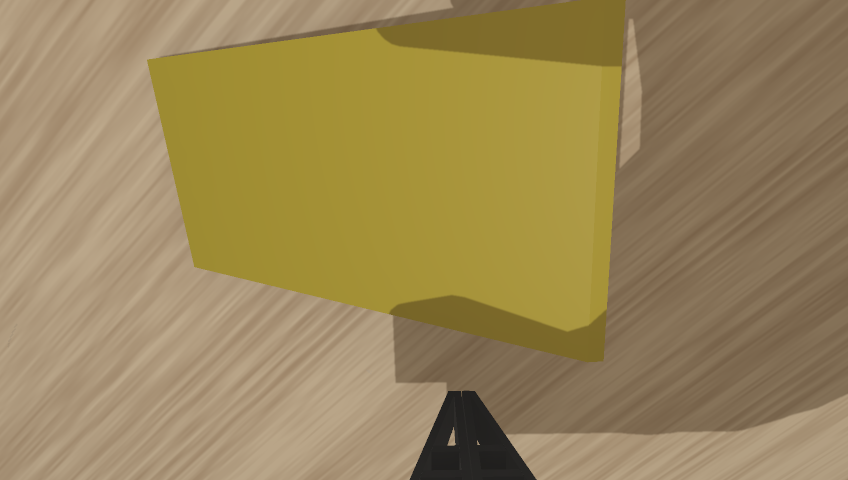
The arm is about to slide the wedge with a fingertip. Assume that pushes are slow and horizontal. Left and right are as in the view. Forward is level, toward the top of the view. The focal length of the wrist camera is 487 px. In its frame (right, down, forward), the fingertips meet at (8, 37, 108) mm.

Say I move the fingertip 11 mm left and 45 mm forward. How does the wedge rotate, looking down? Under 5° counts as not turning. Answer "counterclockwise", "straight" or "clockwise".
straight
